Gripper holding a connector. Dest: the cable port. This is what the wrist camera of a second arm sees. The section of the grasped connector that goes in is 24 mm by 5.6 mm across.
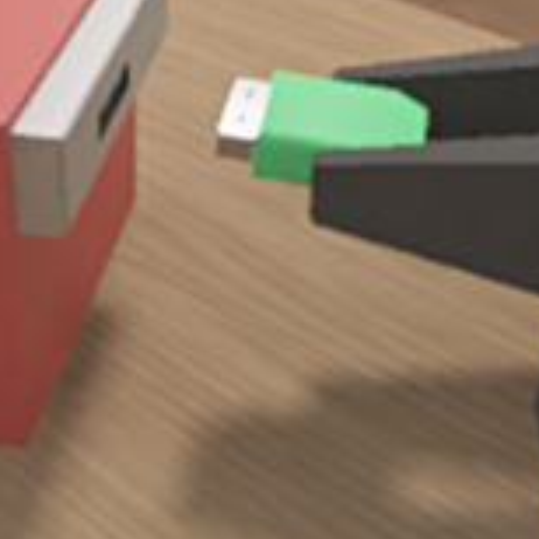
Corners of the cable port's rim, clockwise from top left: (128, 59), (129, 86), (98, 145), (97, 116)
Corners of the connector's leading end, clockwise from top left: (237, 76), (234, 101), (214, 158), (218, 132)
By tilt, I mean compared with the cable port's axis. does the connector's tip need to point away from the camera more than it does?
yes
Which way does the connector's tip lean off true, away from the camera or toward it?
Toward
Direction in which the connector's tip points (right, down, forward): [-0.98, -0.17, 0.13]
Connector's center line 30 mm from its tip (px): (383, 143)
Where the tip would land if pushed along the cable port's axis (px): (125, 107)
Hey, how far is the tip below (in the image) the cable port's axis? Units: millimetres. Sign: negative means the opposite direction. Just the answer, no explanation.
1.0
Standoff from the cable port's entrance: 19.7 mm
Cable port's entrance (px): (114, 100)
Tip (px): (226, 116)
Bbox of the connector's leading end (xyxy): [214, 76, 237, 158]
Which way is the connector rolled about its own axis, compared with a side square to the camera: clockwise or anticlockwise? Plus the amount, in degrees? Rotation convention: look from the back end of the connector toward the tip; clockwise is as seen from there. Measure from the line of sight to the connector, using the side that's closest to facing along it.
Anticlockwise, 28 degrees
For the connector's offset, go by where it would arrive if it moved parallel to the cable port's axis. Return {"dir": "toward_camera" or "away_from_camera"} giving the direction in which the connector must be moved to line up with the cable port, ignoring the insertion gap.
{"dir": "toward_camera"}
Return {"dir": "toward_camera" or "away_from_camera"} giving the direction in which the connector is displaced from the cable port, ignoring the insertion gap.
{"dir": "away_from_camera"}
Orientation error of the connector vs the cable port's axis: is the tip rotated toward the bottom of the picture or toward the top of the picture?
Up
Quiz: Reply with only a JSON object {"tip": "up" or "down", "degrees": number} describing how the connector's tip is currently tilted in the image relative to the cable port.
{"tip": "up", "degrees": 5}
